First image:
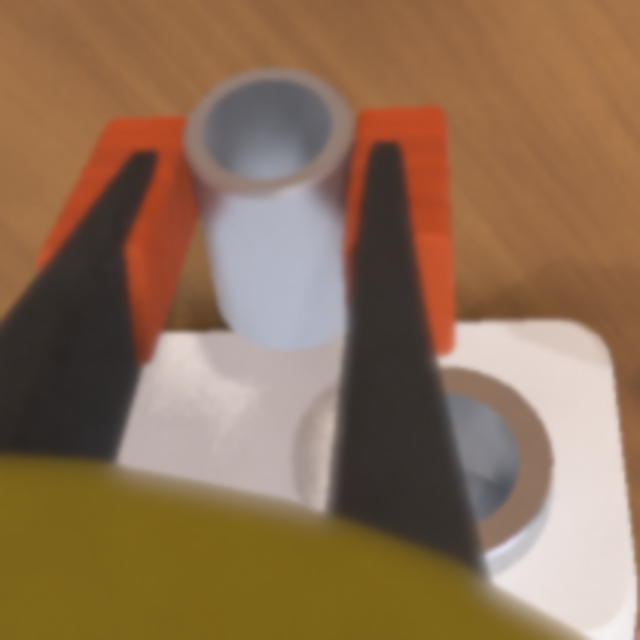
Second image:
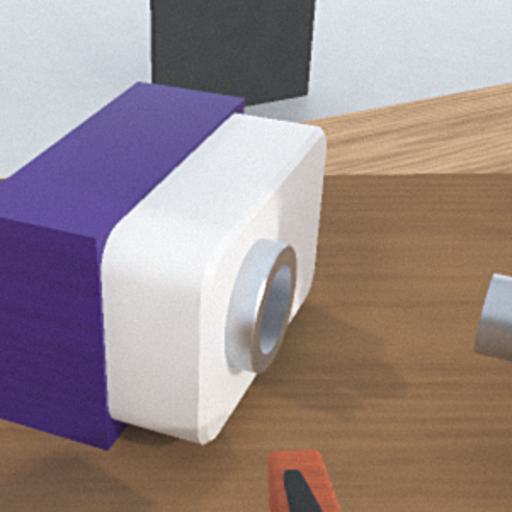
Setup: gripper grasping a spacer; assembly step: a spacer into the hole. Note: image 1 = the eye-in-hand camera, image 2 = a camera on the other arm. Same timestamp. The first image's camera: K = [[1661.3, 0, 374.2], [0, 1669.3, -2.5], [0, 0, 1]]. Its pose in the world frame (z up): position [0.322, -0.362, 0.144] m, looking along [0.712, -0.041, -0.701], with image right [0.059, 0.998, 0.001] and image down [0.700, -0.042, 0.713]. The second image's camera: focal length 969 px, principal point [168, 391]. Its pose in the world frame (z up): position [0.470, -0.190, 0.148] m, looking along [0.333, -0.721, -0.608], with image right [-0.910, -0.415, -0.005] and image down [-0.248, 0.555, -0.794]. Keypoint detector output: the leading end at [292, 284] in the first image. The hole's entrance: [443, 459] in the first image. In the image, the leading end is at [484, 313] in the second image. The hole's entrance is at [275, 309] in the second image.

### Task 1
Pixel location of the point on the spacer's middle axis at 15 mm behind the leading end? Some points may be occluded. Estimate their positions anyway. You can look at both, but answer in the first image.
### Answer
[279, 204]
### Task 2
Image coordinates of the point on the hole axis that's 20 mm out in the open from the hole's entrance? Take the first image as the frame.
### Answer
[438, 379]
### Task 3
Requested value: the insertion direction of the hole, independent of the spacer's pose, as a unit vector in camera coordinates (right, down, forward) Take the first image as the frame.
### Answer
[0.06, 0.70, 0.71]
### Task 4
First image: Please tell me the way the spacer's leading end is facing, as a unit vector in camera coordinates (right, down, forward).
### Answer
[0.06, 0.70, 0.71]
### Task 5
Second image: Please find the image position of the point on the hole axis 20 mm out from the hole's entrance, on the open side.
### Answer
[364, 330]
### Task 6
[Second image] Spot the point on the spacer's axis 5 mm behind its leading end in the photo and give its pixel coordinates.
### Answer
[507, 318]
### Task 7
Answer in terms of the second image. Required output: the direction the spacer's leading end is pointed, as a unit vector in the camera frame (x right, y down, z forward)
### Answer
[-0.91, -0.25, 0.33]
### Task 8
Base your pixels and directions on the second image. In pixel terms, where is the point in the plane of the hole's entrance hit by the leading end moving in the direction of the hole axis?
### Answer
[299, 273]
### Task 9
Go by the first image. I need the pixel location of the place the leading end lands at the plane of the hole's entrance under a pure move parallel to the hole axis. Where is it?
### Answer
[322, 467]
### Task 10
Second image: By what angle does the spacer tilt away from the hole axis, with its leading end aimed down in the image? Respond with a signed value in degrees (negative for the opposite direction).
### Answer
0
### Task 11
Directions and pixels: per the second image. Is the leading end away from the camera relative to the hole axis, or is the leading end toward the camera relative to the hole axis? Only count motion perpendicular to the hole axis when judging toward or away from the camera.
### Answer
away
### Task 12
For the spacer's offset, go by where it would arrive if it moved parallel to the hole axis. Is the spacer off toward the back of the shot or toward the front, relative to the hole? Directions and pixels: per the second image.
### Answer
Toward the back
